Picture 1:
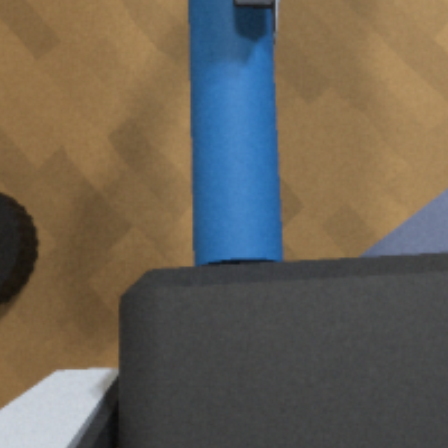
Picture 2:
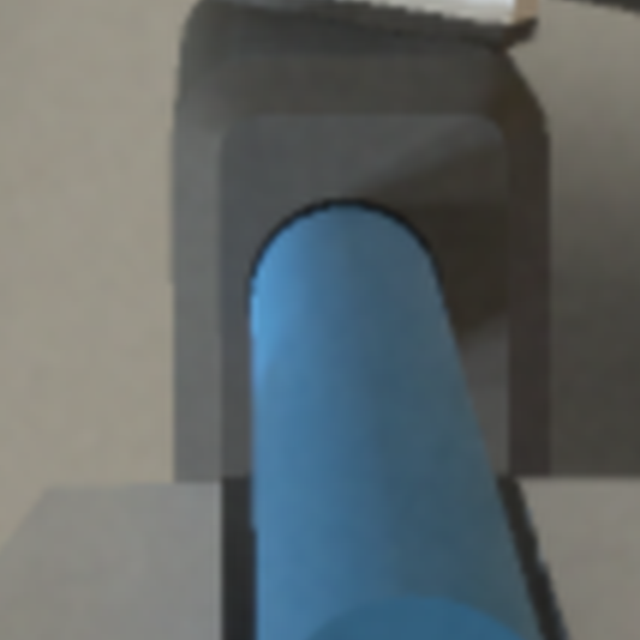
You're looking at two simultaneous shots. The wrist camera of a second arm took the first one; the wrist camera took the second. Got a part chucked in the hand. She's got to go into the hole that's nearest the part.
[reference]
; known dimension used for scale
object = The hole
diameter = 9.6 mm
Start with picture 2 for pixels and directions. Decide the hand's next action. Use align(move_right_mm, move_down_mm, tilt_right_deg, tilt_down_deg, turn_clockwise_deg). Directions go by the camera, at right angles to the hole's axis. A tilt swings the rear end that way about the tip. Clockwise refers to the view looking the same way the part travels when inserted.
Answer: align(0.0, -0.1, 0, 0, 0)
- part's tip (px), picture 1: (238, 268)
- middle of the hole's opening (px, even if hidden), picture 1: (238, 276)
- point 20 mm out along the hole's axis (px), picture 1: (233, 91)
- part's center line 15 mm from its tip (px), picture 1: (234, 127)
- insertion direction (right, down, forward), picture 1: [0.08, 0.93, -0.35]
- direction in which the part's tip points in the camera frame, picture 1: [0.08, 0.94, -0.34]
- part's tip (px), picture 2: (345, 301)
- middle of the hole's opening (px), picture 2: (345, 296)
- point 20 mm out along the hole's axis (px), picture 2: (365, 409)
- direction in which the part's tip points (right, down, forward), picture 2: [0.00, -0.05, 1.00]
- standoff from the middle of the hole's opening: 1 mm
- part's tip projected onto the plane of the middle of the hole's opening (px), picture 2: (344, 297)
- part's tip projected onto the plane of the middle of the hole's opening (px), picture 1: (239, 276)

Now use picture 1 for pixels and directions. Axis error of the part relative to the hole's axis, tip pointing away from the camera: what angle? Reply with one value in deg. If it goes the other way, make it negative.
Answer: 0

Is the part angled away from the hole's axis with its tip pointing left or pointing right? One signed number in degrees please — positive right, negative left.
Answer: 0
